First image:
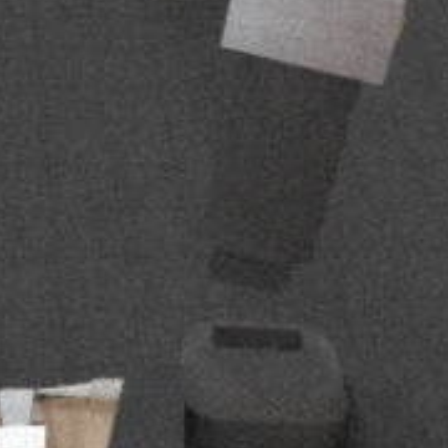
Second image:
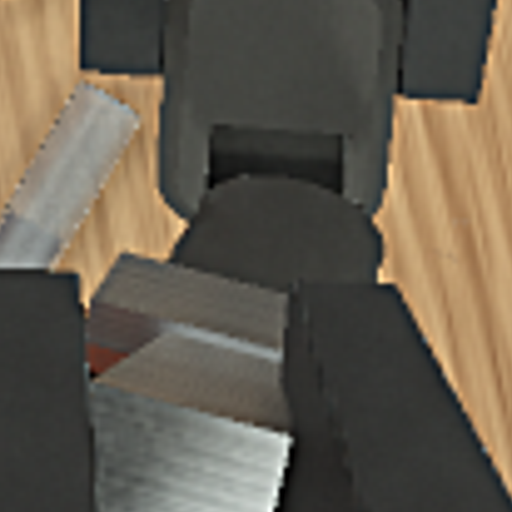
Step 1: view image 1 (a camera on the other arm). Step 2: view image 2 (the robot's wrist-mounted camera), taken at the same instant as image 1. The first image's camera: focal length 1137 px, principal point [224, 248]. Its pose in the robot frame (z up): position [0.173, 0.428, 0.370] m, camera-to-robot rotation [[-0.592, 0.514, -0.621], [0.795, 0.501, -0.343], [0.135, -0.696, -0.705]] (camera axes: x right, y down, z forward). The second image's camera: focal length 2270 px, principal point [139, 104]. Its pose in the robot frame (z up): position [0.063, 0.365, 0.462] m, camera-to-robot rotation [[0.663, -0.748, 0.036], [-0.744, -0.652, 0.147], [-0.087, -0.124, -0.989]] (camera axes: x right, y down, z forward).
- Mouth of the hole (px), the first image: [258, 338]
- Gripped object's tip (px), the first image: [246, 280]
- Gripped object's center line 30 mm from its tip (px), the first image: [297, 78]
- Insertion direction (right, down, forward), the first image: [-0.07, 0.93, 0.36]
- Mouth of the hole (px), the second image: [276, 165]
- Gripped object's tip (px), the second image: [299, 212]
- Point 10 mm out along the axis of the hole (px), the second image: [276, 200]
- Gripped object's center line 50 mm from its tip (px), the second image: [198, 435]
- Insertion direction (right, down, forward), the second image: [0.06, -0.30, 0.95]
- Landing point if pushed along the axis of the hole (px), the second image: [299, 183]
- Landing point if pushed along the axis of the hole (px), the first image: [242, 332]

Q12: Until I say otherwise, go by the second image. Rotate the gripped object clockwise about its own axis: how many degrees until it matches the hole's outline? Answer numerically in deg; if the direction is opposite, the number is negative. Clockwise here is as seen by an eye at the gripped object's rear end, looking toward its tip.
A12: -7.6

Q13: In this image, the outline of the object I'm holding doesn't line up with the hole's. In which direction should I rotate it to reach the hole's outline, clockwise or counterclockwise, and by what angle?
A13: Counterclockwise, 7.6°.

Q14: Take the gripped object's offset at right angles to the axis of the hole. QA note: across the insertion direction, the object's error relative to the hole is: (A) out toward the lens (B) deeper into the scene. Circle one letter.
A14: B

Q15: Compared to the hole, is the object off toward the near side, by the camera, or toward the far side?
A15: Toward the far side, 1.8 mm.

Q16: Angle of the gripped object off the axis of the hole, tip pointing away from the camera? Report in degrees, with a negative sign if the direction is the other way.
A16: 1.3

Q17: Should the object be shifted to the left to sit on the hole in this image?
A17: Yes

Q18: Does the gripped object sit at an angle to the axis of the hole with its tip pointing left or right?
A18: Right

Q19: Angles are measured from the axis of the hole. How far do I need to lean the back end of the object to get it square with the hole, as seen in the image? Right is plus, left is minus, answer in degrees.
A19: 8.5°

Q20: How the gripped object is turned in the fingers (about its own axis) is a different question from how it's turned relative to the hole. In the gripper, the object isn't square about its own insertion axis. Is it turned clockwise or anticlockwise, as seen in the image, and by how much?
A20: clockwise, 7.7°

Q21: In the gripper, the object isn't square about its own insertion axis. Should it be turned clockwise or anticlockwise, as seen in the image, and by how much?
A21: anticlockwise, 7.7°

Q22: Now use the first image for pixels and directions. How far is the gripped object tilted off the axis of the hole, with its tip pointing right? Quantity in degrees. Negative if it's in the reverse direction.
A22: -8.6

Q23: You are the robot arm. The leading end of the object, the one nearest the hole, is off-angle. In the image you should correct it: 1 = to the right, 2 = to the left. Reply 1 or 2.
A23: 1
